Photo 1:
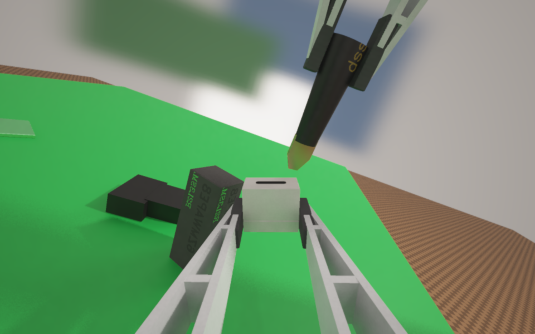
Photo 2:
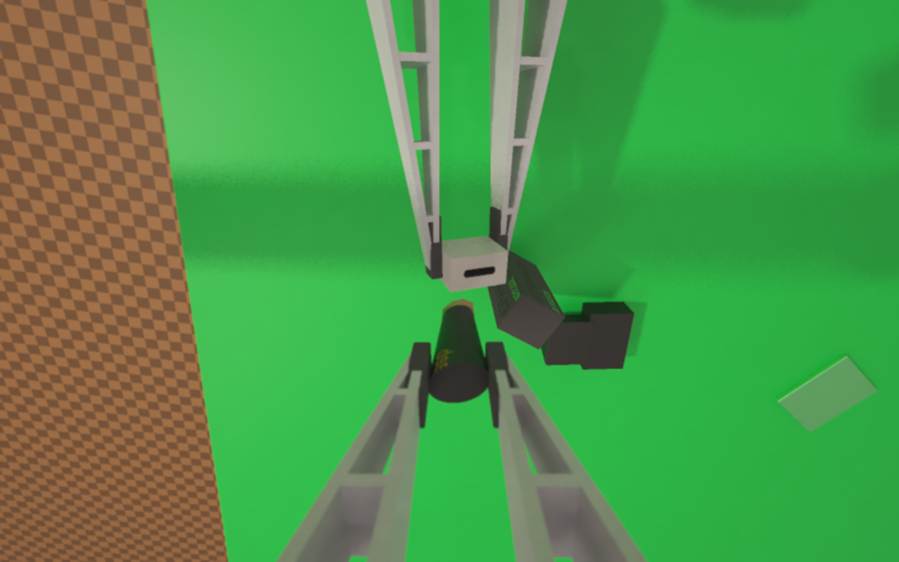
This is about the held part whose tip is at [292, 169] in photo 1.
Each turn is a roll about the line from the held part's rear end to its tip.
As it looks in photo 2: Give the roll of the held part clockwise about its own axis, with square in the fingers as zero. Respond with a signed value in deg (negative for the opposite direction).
-14

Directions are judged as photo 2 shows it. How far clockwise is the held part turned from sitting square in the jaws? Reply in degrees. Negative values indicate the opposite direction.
-14

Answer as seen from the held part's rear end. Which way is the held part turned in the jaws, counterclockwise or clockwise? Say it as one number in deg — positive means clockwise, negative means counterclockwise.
-14

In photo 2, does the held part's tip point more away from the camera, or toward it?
Away
